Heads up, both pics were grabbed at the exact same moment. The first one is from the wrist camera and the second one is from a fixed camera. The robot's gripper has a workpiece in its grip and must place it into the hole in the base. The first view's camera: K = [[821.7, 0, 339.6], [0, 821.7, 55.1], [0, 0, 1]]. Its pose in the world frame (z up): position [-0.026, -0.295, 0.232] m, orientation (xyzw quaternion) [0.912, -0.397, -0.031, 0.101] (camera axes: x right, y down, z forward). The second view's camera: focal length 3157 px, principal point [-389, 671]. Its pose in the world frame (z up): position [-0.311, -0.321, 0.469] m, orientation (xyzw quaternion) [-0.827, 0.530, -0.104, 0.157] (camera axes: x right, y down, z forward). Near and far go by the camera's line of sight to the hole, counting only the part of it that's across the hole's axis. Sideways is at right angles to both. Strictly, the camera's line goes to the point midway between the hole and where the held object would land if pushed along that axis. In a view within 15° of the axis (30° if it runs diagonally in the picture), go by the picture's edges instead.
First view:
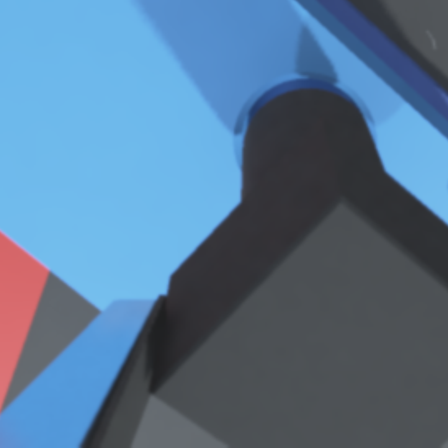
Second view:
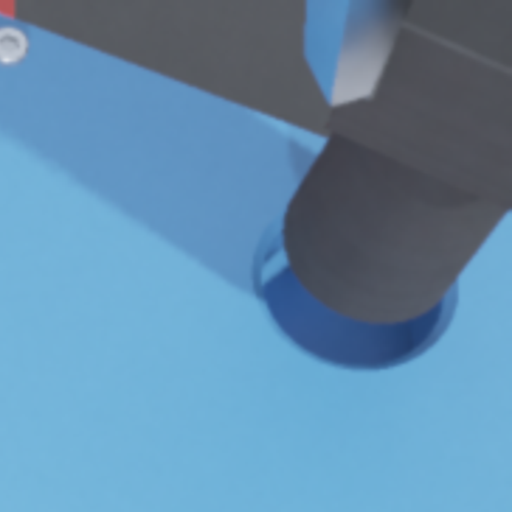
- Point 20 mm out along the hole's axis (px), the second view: [388, 208]
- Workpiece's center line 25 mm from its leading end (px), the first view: [316, 201]
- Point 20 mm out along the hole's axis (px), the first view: [303, 176]
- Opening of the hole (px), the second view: [355, 279]
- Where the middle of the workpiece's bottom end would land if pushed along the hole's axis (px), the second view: [355, 271]

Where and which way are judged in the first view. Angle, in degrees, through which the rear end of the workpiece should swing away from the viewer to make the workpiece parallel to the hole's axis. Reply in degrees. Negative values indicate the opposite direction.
-3

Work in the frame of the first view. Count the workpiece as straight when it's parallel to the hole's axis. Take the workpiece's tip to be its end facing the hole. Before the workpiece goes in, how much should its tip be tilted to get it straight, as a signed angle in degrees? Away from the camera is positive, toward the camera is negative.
+3°
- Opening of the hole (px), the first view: [305, 142]
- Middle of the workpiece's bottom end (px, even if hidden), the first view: [307, 146]

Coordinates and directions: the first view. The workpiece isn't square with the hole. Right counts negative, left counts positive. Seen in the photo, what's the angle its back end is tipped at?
-5°

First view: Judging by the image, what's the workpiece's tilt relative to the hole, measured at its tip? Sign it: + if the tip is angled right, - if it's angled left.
-5°
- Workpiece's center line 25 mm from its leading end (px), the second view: [426, 161]
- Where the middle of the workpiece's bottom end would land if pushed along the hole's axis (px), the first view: [307, 136]
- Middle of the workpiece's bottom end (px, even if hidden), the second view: [365, 248]
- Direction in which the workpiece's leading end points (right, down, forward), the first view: [-0.10, -0.26, 0.96]

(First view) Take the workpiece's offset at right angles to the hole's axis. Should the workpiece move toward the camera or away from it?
away

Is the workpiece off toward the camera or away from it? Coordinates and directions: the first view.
toward
